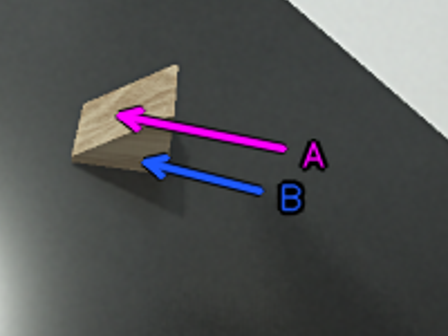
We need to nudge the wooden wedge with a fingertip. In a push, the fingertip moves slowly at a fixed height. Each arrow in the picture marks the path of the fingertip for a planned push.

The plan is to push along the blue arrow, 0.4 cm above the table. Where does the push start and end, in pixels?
From (259, 190) to (146, 162)

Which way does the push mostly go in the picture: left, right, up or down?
left

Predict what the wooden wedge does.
It slides, and turns clockwise by about 25° (seen from above).
